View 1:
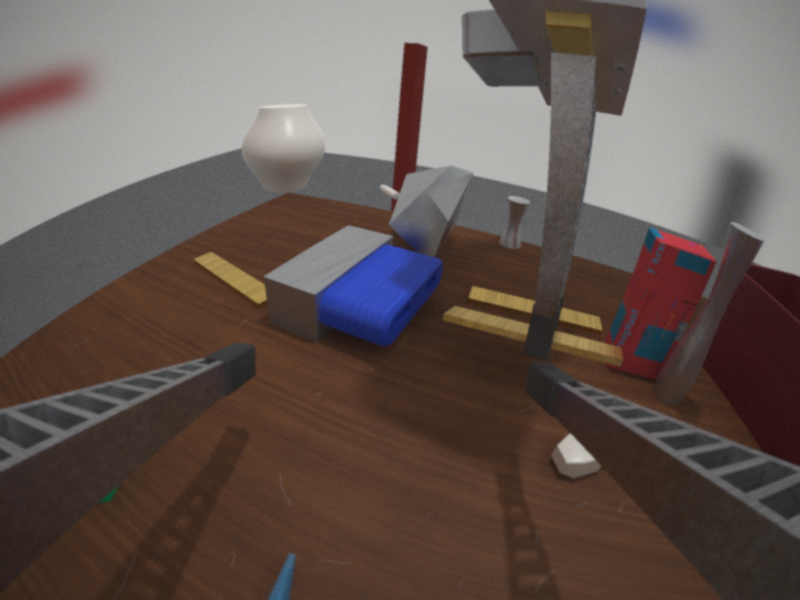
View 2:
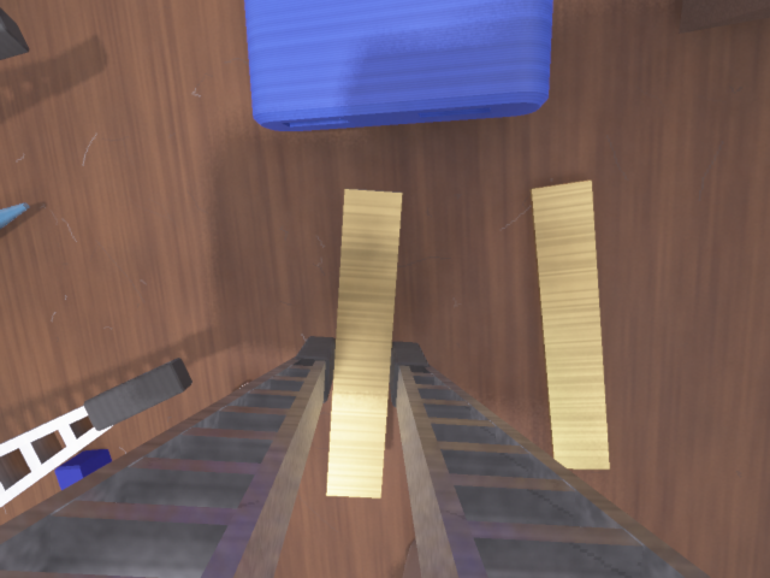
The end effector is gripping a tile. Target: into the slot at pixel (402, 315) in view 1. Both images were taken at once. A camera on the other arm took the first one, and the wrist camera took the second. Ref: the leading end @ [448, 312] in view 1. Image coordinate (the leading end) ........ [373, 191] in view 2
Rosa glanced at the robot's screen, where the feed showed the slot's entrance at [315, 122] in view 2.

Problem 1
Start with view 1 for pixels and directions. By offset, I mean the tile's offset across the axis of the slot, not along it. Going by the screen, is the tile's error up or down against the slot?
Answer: The error is up on the screen.
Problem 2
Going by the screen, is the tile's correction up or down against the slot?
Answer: The correction is down on the screen.
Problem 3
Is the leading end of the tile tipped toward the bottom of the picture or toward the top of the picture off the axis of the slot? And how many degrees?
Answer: Down, 3 deg
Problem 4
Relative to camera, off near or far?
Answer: Far
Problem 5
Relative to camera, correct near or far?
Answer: Near
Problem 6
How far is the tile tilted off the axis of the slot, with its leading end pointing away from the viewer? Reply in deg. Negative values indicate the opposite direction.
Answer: 7
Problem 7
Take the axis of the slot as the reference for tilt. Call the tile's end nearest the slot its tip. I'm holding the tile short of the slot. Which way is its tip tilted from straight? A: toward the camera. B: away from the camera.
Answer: B
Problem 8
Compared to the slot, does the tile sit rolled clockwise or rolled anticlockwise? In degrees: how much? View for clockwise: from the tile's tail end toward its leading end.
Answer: Clockwise, 14 deg
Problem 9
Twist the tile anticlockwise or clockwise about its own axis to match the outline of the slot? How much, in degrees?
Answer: Anticlockwise, 14 deg
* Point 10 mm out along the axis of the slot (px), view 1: [421, 321]
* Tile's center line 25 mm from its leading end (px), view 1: [495, 324]
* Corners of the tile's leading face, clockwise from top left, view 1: [443, 313], [454, 305], [453, 312], [442, 320]
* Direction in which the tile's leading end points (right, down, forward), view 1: [-0.88, -0.23, 0.42]
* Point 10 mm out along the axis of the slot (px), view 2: [317, 160]
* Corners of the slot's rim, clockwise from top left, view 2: [280, 123], [343, 118], [349, 122], [289, 127]
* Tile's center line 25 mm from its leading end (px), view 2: [367, 281]
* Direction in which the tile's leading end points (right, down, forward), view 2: [0.07, -0.99, -0.09]
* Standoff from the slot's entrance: 19 mm
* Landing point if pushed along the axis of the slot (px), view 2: [371, 119]
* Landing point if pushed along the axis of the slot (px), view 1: [415, 302]
